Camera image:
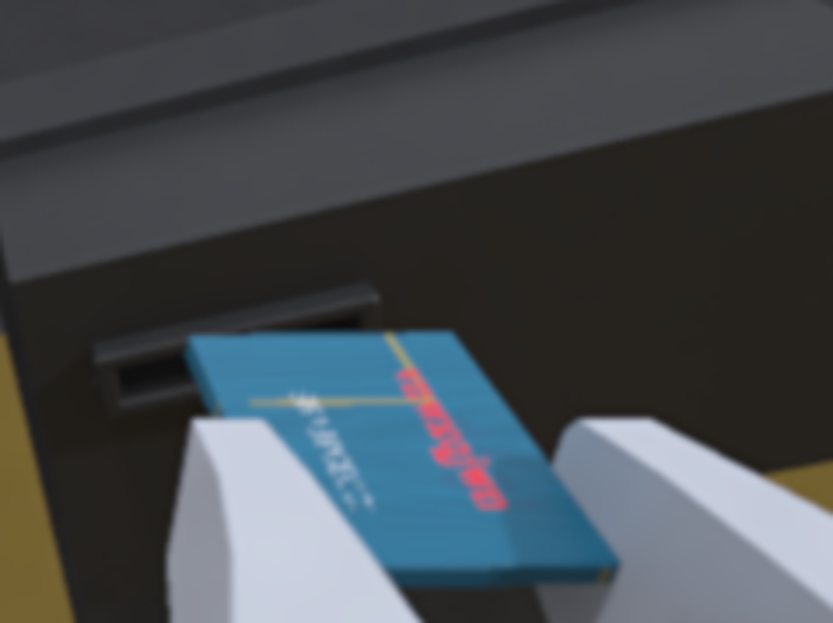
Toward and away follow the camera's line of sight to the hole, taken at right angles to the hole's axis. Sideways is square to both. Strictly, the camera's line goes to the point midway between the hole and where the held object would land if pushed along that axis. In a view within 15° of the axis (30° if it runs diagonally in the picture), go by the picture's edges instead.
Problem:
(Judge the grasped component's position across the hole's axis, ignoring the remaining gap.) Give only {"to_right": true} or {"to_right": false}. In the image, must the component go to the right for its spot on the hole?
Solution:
{"to_right": false}
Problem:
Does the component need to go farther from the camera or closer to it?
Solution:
Farther from the camera, by 12.6 mm.
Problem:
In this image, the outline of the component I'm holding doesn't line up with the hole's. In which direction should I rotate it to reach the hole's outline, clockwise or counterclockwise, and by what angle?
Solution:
Counterclockwise, 15°.
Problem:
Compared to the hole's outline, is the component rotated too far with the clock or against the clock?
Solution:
with
